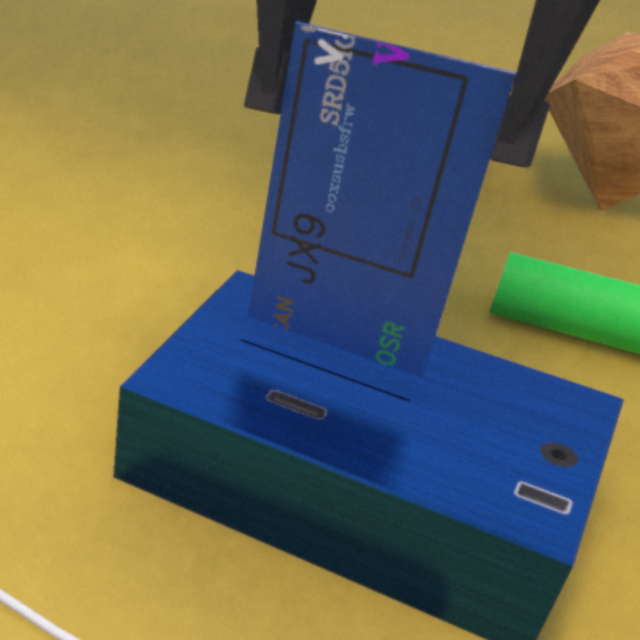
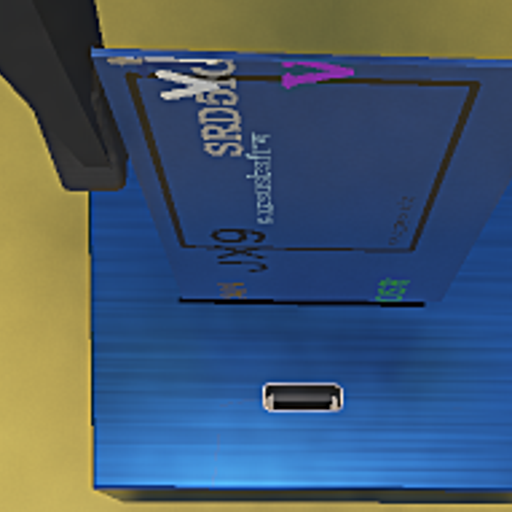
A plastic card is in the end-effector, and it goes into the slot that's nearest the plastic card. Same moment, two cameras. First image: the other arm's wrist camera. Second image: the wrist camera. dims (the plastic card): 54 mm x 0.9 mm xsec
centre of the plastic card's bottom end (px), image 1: (332, 345)
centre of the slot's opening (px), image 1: (322, 369)
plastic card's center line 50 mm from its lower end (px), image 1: (369, 186)
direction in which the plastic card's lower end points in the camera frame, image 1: [-0.06, 0.77, 0.63]
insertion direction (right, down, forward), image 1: [-0.06, 0.77, 0.63]
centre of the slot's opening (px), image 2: (302, 302)
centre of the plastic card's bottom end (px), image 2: (312, 298)
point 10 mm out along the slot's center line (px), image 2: (303, 287)
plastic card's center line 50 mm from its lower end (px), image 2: (322, 196)
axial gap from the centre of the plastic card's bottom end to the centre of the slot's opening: 10.7 mm
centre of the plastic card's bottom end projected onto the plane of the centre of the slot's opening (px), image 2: (311, 313)
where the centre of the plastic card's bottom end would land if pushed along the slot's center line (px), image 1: (325, 375)
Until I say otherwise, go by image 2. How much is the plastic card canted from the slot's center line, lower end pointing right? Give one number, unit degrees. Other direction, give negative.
0
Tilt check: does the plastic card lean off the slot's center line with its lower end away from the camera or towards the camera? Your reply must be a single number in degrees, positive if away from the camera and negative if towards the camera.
0
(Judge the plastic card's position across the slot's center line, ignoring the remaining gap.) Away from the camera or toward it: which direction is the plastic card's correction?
Away from the camera.
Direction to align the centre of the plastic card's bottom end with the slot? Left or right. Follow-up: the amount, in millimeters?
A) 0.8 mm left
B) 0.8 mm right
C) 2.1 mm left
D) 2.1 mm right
C
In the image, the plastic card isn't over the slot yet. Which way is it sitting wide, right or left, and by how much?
Right, 2.1 mm
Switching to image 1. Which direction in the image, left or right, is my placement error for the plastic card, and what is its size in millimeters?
Right, 1.3 mm
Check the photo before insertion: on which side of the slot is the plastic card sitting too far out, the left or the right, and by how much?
The right, 1.3 mm
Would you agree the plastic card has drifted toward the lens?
Yes
